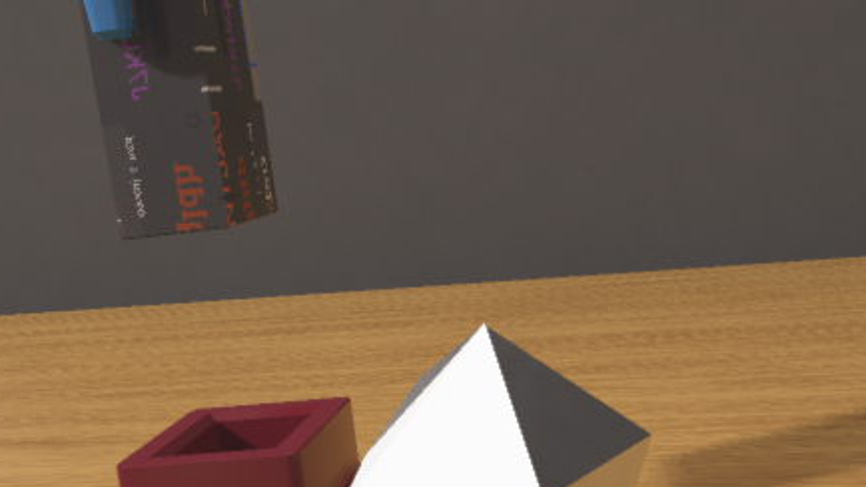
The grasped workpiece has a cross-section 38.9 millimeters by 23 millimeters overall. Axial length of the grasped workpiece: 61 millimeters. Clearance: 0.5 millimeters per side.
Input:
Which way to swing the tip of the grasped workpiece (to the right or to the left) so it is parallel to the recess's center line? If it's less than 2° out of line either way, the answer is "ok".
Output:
ok
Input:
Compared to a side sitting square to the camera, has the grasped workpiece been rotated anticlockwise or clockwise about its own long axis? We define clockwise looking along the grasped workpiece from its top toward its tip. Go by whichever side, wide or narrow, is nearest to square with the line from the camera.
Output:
Clockwise
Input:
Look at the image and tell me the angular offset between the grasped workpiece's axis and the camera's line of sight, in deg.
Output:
87.2
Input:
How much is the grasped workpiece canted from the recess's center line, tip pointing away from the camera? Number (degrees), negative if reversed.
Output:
-1.1
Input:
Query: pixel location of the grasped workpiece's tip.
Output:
x=204, y=225
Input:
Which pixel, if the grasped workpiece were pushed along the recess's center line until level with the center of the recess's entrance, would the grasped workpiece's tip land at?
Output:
x=235, y=430
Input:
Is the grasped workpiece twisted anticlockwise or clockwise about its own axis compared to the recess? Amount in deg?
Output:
0.0°
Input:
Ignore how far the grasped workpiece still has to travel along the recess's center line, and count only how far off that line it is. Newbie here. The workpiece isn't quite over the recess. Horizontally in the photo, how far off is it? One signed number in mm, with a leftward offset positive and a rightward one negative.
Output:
+1.0 mm
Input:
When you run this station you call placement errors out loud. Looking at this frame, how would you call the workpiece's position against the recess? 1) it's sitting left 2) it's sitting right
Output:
1
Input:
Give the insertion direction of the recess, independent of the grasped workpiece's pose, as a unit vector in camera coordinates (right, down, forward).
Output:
[0.11, 0.95, 0.28]
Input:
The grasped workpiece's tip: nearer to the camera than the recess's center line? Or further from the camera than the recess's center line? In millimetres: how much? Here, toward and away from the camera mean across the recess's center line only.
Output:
Unclear from this view: probably between 4.0 mm nearer and 6.0 mm further. A closer look or another angle would help.
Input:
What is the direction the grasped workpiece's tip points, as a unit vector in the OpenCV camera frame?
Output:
[0.12, 0.96, 0.26]
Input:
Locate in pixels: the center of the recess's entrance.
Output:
x=240, y=429
